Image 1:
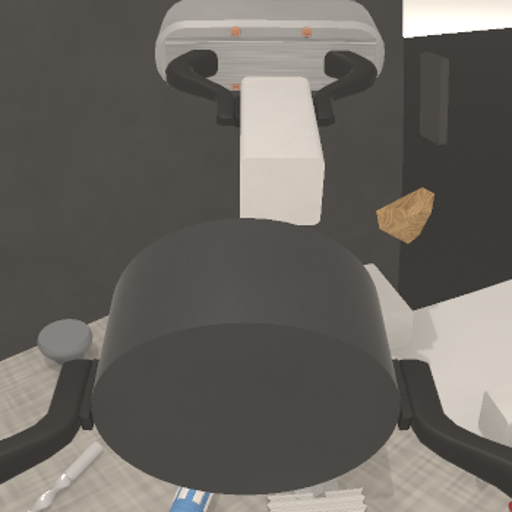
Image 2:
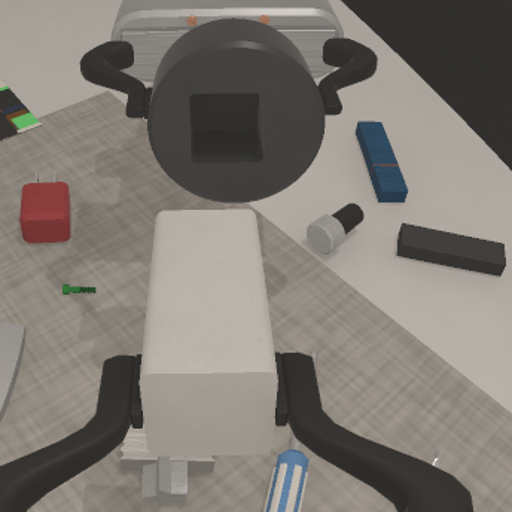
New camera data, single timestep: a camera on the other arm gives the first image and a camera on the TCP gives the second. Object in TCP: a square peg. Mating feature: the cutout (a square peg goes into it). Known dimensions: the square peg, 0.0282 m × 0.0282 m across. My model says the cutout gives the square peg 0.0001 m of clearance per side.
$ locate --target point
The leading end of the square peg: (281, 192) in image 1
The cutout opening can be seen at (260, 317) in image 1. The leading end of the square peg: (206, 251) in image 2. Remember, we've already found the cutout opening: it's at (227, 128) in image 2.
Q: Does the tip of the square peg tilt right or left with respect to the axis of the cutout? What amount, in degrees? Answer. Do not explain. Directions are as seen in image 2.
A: 0.0°
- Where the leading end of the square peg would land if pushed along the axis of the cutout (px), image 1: (292, 338)
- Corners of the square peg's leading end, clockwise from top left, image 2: (155, 210), (256, 208), (253, 287), (160, 289)
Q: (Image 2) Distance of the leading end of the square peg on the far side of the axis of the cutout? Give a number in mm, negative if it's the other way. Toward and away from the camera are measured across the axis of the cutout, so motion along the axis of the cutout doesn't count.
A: 8
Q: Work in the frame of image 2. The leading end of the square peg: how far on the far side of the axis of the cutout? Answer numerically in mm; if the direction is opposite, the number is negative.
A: 8
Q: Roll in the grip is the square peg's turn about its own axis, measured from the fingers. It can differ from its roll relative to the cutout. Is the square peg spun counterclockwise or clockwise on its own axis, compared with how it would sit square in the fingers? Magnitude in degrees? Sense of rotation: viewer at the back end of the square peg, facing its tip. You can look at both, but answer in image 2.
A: 0.0°
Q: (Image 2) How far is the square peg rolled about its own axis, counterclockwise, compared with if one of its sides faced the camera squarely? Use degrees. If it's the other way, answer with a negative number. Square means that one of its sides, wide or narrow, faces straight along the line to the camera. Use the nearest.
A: 0.0
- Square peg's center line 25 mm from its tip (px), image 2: (207, 307)
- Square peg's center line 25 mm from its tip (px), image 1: (278, 153)
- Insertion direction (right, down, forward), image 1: [0.00, 0.52, -0.85]
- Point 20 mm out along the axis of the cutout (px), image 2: (229, 153)
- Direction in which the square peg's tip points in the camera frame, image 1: [0.00, 0.52, -0.85]
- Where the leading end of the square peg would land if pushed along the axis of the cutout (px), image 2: (204, 149)
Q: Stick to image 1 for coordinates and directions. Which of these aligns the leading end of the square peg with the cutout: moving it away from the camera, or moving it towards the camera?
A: Towards
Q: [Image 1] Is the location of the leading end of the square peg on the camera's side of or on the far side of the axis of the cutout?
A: Far side
